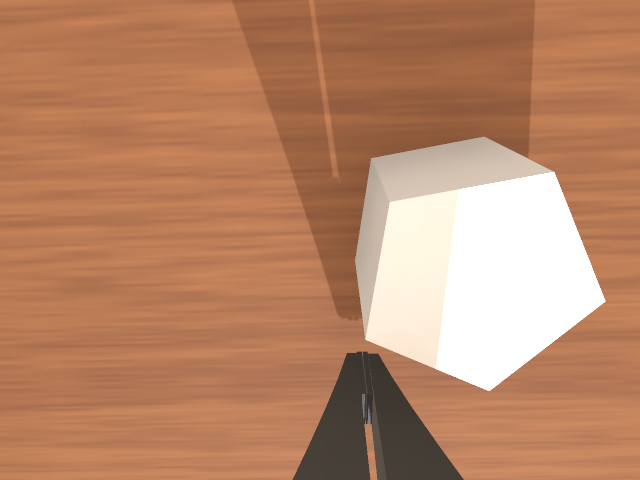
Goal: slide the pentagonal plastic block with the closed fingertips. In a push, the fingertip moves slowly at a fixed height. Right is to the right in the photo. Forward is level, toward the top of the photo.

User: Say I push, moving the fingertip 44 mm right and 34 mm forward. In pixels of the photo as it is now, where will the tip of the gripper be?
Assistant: [530, 258]

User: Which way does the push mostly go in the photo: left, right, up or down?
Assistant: right

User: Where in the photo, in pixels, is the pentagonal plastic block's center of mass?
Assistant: [454, 247]

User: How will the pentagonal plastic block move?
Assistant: It slides, and turns counterclockwise by about 50° (seen from above).
